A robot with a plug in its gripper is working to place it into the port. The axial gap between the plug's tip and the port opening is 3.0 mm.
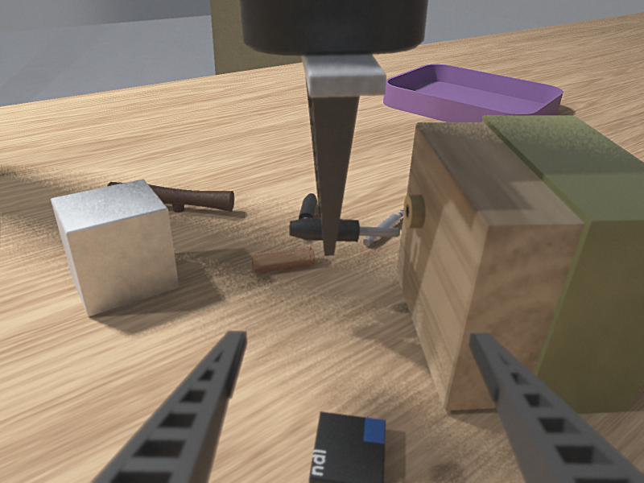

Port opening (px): [407, 211]
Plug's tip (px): [399, 232]
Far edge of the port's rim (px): [406, 211]
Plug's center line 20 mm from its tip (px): [352, 230]
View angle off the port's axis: 76°
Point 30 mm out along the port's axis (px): [336, 212]
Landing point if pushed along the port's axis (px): [406, 232]
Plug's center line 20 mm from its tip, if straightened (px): [352, 233]
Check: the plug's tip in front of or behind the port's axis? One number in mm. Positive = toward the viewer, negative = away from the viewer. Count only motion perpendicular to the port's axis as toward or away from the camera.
-3
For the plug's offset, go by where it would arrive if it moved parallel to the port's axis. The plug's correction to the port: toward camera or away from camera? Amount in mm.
Toward camera, 3 mm.
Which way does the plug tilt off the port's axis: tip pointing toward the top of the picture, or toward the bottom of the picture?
Down
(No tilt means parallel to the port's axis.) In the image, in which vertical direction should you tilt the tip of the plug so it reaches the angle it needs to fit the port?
Up
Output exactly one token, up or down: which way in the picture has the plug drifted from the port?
down
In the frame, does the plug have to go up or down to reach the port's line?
It has to go up in the frame.
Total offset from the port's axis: 9 mm
